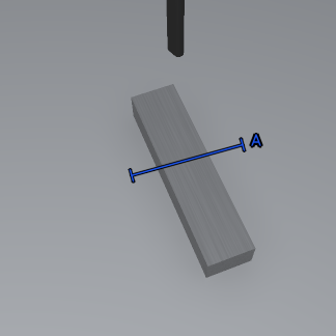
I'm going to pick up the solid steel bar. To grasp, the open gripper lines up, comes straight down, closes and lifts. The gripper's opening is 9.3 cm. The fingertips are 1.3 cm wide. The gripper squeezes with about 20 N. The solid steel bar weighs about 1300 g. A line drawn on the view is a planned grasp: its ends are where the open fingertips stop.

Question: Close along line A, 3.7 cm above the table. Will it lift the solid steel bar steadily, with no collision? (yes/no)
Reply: no
